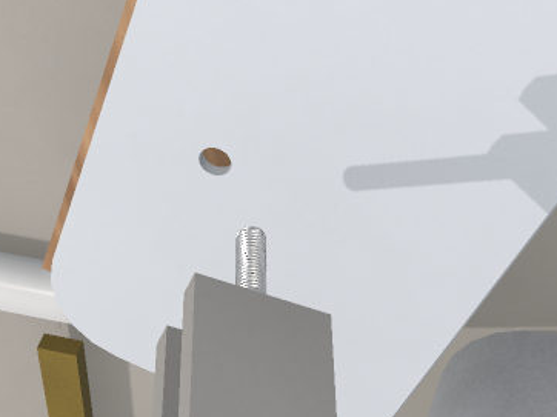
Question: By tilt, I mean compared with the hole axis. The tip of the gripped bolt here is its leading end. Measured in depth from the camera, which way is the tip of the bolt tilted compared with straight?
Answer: Away from the camera

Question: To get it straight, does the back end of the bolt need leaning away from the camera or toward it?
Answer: Away from the camera

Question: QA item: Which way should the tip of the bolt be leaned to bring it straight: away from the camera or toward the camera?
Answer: The tip should be leaned 4.8° toward the camera.

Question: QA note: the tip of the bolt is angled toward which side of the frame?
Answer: Left

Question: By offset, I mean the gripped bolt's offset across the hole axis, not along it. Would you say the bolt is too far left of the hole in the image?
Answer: No

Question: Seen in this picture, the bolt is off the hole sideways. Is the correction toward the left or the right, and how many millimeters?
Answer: Toward the left, 8.1 mm

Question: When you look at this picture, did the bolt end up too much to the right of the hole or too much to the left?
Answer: right

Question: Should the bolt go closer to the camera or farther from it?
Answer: Closer
